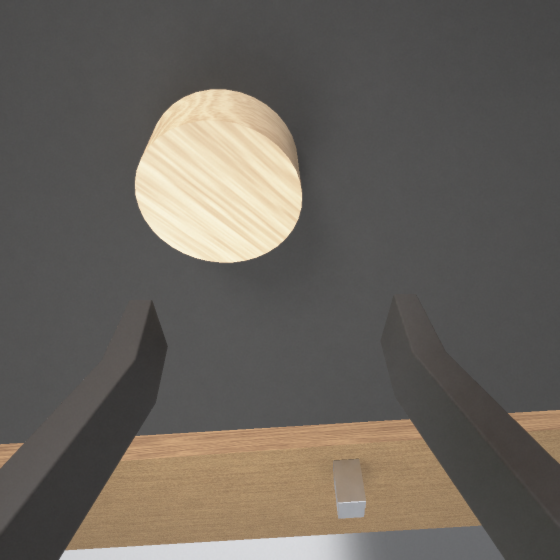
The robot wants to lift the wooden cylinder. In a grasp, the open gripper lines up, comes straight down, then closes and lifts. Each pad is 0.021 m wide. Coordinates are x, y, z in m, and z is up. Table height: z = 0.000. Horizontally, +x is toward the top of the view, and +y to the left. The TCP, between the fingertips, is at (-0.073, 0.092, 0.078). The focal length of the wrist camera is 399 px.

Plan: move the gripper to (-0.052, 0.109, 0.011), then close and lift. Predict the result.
It's held firmly, and lifts cleanly.

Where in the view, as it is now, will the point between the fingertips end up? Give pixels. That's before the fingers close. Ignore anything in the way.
(222, 140)

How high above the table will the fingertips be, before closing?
0.011 m

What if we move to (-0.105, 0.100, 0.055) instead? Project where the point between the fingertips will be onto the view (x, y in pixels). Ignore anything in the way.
(252, 326)

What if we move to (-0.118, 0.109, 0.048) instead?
(232, 333)
